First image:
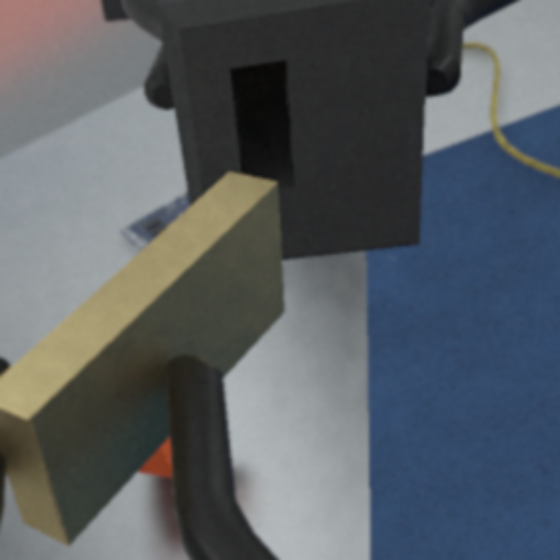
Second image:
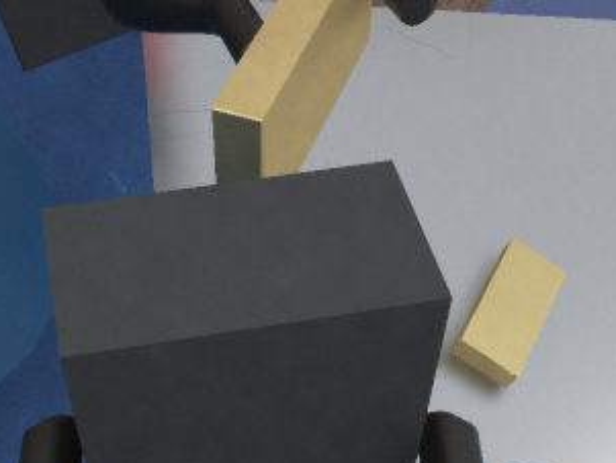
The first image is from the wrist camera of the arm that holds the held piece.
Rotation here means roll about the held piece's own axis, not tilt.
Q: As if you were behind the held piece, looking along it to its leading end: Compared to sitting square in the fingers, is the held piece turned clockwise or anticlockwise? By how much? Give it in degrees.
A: anticlockwise, 13 deg

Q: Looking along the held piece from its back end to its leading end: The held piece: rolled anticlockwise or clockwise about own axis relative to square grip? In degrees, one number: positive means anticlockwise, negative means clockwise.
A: 13

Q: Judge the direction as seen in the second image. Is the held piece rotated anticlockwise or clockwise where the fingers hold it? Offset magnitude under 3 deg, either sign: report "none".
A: clockwise

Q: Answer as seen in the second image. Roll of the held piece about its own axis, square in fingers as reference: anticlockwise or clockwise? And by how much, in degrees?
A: clockwise, 13 deg
